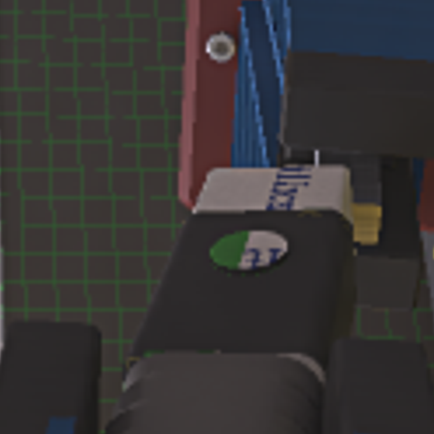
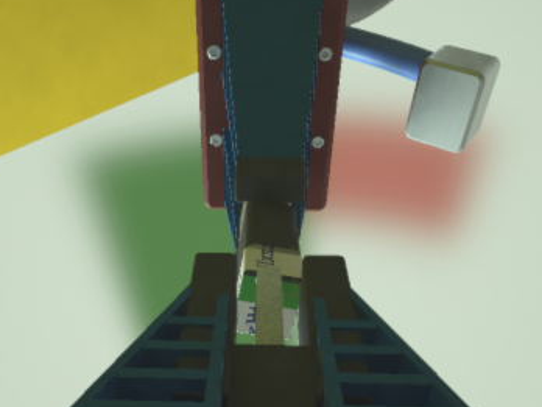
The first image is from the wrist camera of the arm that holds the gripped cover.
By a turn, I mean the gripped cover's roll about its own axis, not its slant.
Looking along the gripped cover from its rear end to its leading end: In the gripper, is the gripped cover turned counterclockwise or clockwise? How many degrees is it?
10° counterclockwise
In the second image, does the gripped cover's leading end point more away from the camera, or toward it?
Toward
